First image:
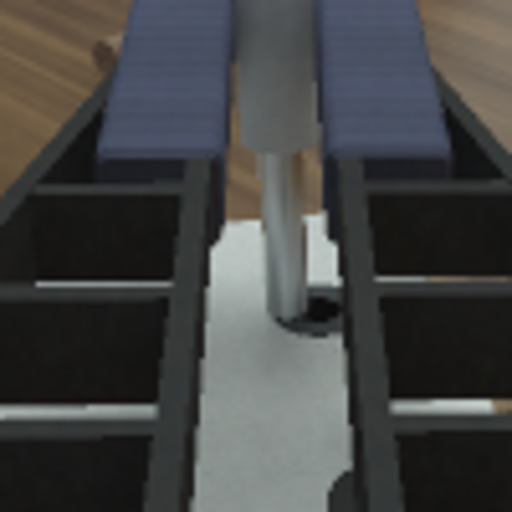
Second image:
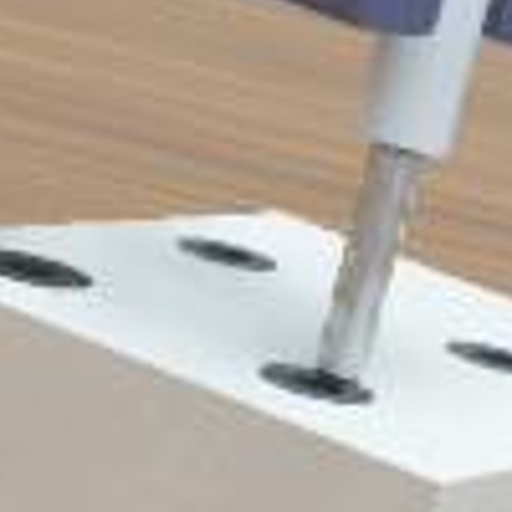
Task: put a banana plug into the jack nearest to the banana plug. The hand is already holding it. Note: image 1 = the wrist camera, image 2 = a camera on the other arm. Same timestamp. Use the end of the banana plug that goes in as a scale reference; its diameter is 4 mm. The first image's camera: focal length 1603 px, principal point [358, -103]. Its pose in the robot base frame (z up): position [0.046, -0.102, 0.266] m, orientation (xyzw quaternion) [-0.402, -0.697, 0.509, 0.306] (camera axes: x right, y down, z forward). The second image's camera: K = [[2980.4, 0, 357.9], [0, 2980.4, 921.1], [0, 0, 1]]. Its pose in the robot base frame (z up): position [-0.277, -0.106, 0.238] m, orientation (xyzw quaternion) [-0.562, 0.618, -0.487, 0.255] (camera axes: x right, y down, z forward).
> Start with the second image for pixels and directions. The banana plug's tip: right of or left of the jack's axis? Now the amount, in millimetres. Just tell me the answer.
1 mm right
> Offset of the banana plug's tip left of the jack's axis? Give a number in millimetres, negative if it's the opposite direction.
-1
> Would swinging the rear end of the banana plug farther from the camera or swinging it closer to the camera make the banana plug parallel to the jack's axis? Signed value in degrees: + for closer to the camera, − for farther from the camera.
2
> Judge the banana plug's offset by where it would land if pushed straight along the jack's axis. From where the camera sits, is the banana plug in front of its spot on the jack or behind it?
behind
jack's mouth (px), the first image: [319, 310]
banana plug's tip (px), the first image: [287, 312]
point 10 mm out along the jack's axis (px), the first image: [320, 214]
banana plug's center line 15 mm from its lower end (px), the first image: [281, 167]
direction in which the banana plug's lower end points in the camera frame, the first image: [0.03, 0.95, 0.30]
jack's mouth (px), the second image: [316, 384]
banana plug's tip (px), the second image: [337, 378]
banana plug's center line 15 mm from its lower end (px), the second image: [389, 181]
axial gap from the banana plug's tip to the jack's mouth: 0 mm
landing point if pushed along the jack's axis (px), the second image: [336, 380]
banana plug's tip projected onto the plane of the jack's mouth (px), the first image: [287, 314]
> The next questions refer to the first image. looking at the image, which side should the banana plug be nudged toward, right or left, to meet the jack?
right
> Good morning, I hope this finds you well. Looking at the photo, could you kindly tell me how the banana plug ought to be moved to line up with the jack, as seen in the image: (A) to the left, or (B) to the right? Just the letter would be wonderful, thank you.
B
